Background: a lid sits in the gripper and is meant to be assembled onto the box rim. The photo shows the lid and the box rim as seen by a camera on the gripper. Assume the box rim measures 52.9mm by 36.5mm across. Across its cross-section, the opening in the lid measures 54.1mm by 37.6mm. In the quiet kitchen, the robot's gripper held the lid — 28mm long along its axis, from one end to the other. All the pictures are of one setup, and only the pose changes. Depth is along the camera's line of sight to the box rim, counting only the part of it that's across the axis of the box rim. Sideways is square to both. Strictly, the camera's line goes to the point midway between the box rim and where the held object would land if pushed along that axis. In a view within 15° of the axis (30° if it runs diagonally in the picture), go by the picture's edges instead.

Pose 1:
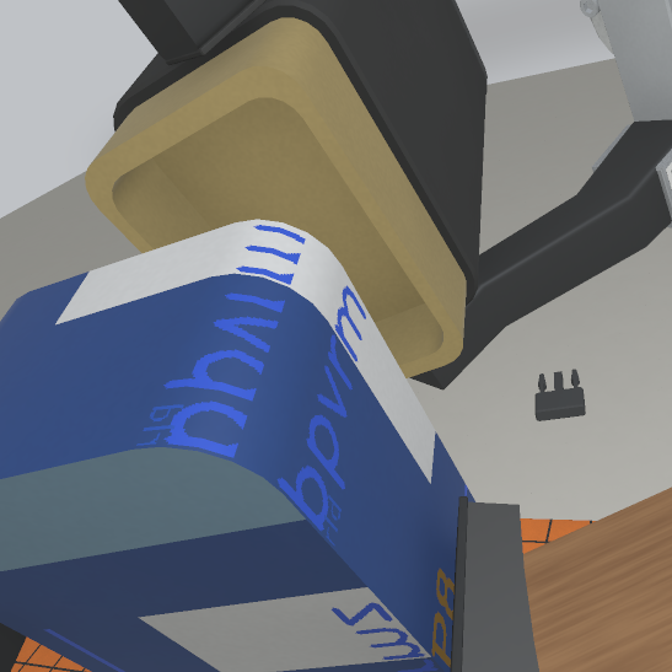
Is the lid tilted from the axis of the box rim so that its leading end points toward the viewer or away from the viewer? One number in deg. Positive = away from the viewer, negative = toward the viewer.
0
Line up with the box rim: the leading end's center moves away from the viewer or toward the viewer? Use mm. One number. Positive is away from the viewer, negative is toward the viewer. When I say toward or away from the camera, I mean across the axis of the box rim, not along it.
-2.5
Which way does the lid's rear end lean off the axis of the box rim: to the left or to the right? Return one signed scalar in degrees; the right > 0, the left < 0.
0
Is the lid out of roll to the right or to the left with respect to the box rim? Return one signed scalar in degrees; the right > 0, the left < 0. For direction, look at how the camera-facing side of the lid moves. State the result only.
7
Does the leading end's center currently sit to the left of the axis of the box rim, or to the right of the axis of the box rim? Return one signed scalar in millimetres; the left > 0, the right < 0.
-4.4

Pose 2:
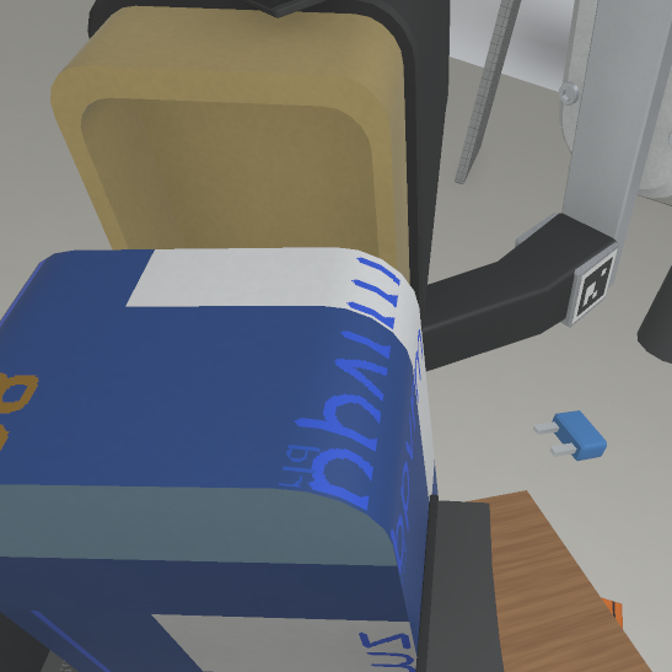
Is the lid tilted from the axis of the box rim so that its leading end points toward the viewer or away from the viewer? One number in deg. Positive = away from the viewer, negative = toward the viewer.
0
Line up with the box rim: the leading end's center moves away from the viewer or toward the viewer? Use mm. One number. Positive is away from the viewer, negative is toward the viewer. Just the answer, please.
-9.1
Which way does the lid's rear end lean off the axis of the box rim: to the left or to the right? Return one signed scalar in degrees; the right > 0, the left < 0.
0
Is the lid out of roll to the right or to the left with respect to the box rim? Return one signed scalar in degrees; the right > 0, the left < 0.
-4
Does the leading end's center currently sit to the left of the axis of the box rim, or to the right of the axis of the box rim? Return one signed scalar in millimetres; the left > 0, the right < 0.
-7.4
